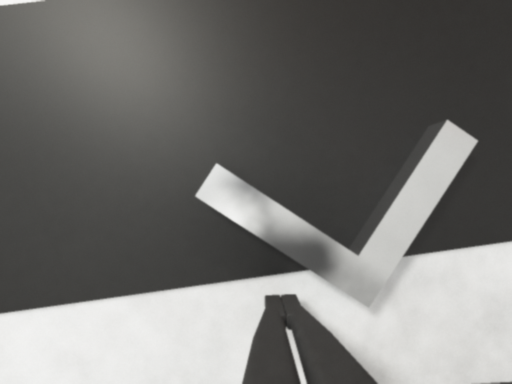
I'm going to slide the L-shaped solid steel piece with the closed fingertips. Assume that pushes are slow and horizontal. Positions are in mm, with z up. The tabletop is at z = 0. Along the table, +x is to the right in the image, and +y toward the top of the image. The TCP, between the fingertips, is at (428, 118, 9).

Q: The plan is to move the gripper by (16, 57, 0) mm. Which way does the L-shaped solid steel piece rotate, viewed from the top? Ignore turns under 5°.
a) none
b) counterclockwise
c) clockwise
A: c
